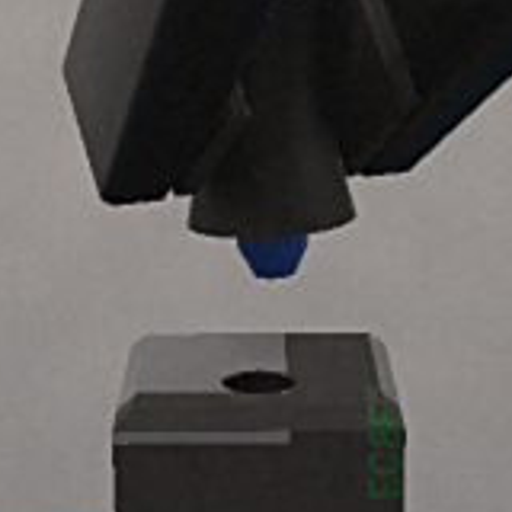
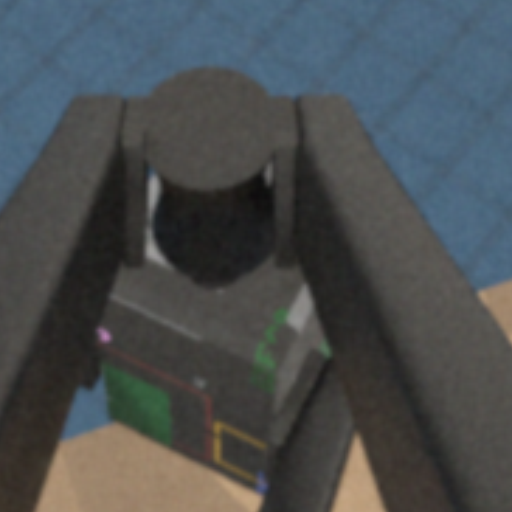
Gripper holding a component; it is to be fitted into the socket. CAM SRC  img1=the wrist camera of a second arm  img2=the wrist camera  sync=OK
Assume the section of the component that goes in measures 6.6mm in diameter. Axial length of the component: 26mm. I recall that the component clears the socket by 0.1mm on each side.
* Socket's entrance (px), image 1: (258, 381)
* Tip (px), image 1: (274, 273)
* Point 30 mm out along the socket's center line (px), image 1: (256, 63)
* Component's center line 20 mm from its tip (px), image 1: (261, 54)
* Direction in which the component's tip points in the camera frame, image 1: [0.06, 0.95, 0.30]
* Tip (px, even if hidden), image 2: (218, 242)
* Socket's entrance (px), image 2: (213, 264)
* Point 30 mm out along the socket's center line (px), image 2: (214, 146)
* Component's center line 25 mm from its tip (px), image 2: (208, 132)
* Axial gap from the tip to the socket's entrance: 11.0 mm
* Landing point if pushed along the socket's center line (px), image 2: (217, 282)
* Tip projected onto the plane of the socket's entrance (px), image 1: (275, 388)
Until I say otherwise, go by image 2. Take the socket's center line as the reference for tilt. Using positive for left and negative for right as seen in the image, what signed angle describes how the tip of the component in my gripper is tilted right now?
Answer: -3°
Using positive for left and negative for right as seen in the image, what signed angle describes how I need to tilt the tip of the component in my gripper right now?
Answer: 3°
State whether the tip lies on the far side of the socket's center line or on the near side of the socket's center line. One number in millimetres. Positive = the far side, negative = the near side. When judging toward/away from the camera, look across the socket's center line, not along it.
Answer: -2.5
